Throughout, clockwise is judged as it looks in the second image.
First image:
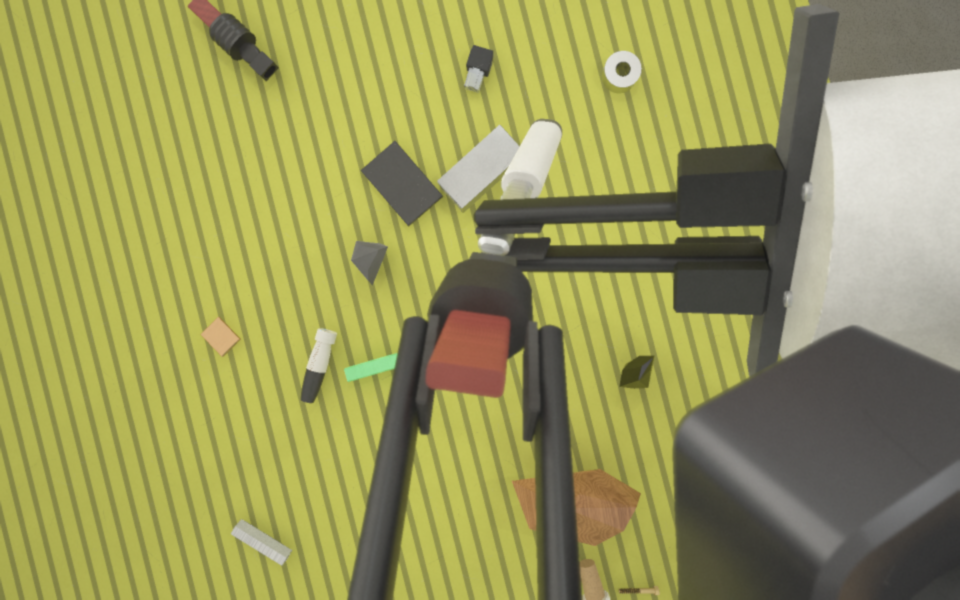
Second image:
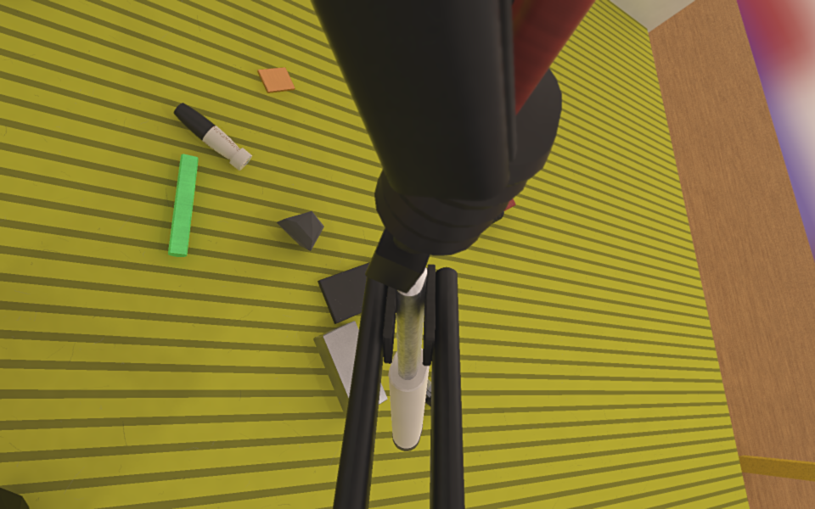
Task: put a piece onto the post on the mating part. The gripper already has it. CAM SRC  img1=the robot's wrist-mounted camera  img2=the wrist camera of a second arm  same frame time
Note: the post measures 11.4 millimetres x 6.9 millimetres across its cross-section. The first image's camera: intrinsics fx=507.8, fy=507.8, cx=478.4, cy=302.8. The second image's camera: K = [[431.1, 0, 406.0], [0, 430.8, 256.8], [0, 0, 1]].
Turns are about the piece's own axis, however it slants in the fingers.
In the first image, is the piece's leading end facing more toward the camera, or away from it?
Away
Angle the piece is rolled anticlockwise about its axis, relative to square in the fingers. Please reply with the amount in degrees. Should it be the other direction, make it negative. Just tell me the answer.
-3
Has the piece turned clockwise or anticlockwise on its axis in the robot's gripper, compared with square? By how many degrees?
3 deg clockwise
